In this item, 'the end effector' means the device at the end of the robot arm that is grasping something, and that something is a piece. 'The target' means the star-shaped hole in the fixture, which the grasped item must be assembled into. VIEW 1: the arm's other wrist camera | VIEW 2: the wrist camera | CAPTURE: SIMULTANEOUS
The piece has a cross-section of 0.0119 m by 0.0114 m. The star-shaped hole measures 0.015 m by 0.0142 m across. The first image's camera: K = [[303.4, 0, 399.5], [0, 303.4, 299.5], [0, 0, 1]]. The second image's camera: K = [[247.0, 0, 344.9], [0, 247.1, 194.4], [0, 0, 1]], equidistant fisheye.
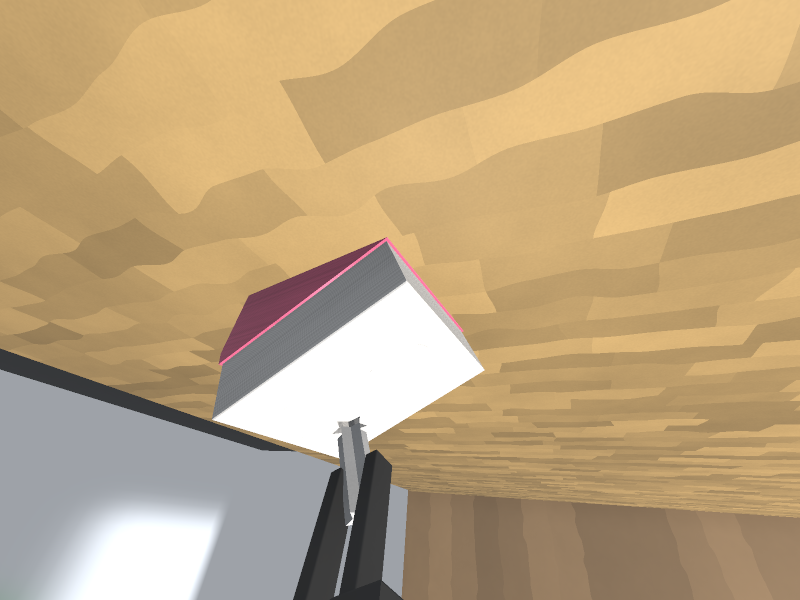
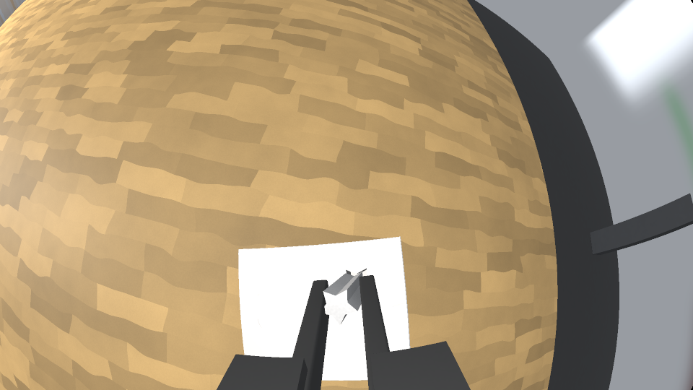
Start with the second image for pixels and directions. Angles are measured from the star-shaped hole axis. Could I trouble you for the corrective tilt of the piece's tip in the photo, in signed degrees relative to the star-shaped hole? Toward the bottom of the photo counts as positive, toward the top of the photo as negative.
+10°
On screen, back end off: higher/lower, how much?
Lower, 10°
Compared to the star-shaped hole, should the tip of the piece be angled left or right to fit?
Left.
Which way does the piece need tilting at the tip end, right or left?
Left
